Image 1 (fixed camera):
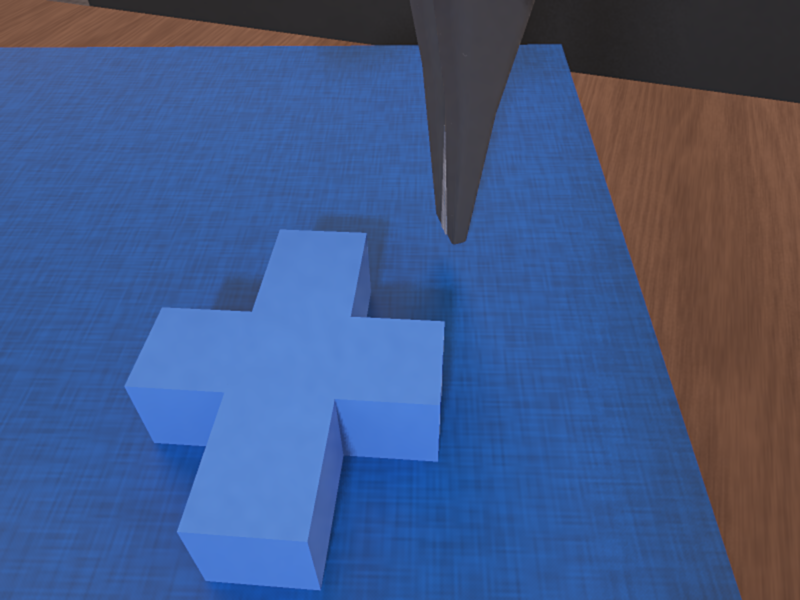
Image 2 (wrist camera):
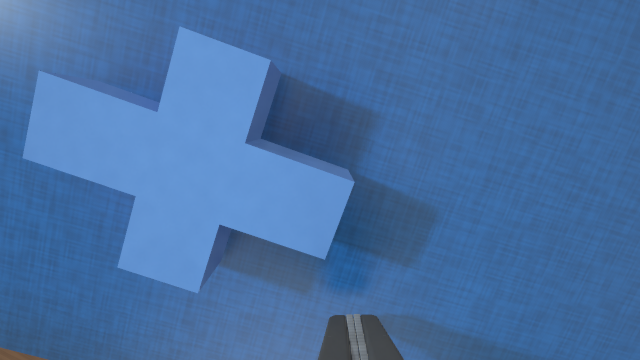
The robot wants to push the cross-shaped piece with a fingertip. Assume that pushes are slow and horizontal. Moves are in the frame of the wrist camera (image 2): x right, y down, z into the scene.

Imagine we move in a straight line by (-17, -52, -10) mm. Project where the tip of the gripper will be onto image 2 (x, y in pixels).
(305, 175)

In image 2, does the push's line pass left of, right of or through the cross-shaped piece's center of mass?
Right of it

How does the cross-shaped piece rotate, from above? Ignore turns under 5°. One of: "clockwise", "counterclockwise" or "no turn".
counterclockwise
